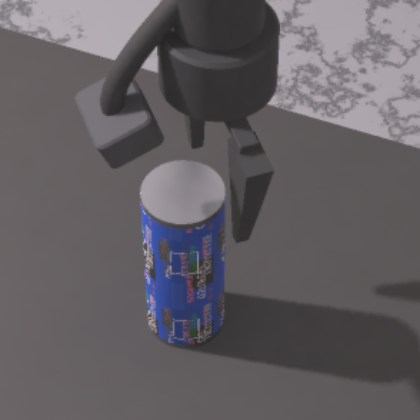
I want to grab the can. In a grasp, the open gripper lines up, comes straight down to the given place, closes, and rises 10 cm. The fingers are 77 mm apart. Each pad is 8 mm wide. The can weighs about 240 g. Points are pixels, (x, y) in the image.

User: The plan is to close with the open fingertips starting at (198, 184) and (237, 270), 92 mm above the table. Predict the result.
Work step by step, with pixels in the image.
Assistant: Way in: clear.
The fingers overlap it by 42 mm from their tips.
They meet a corner or a slope.
That's too steep for friction to hold.
Answer: It slips out as the fingers close.
